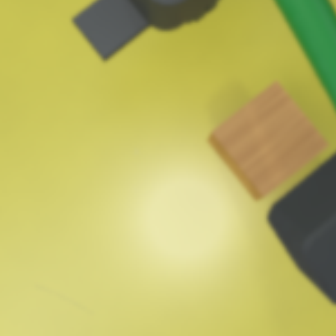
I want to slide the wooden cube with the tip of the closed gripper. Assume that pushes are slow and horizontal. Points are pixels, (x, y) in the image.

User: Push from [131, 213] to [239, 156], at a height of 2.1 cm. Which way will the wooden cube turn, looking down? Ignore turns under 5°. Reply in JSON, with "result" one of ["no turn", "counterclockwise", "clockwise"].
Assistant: {"result": "no turn"}
